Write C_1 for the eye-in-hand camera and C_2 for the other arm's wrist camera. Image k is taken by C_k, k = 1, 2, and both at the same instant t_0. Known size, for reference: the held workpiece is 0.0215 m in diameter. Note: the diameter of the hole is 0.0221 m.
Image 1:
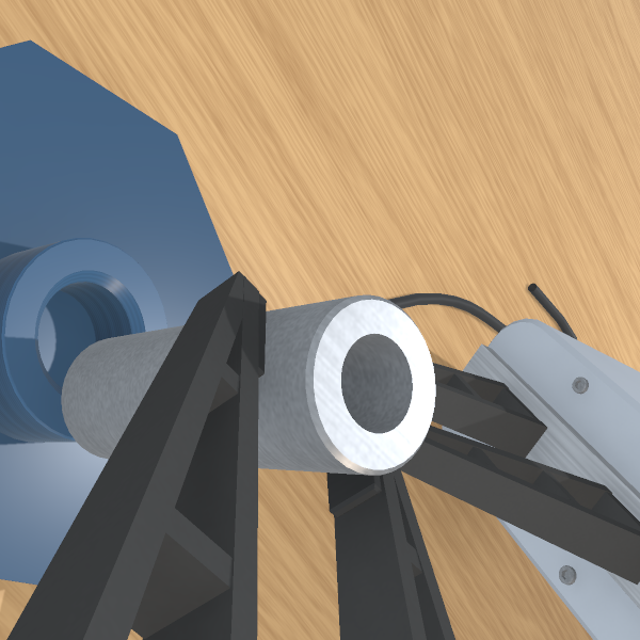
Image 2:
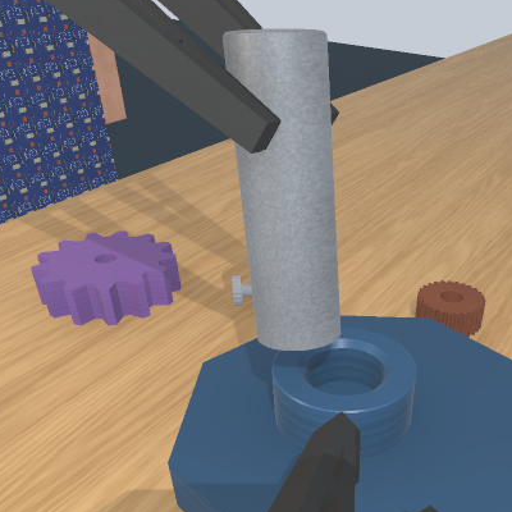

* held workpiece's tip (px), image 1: (117, 397)
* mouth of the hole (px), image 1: (93, 337)
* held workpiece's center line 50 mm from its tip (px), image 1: (289, 388)
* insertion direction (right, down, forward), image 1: [-0.75, 0.16, 0.64]
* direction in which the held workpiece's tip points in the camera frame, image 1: [-0.61, 0.17, 0.77]
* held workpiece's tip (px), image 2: (299, 333)
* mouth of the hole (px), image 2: (344, 365)
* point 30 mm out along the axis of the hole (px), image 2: (347, 264)
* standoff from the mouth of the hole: 10.3 mm
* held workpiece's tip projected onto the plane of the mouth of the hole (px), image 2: (300, 365)
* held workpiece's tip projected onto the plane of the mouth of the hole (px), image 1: (83, 399)
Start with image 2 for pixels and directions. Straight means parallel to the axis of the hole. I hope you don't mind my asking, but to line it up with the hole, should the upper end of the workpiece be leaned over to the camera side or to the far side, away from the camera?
Camera side
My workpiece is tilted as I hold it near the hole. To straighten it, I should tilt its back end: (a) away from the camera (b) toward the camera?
b
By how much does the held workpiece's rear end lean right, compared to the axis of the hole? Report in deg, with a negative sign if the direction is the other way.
-3
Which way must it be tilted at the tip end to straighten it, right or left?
left
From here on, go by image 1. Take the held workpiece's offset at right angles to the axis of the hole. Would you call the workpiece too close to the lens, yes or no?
Yes
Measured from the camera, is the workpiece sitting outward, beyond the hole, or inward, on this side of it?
Inward
